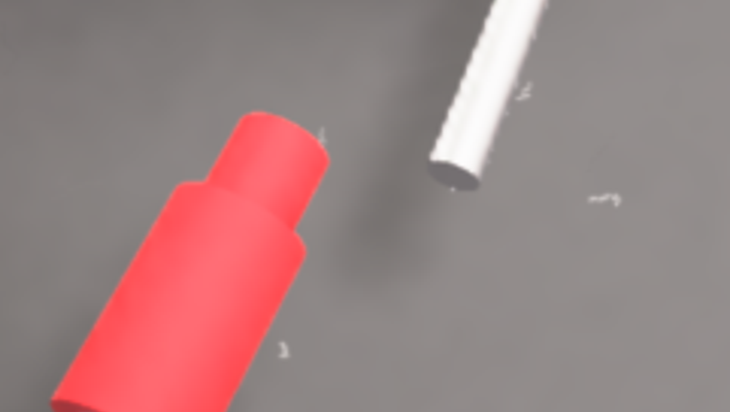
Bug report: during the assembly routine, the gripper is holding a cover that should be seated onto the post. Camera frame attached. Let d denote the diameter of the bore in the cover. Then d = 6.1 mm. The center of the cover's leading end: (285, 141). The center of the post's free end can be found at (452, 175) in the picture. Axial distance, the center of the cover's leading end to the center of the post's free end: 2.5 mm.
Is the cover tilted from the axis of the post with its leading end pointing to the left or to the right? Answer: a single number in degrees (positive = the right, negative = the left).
3
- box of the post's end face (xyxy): [426, 159, 479, 191]
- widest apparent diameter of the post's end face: 57 px
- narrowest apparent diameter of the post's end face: 25 px
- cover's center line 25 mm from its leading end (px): (156, 375)
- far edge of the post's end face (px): (446, 186)
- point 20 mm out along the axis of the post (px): (378, 366)
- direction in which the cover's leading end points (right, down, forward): [0.37, -0.71, 0.59]
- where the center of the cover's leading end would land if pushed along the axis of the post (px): (295, 120)
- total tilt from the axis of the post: 4°
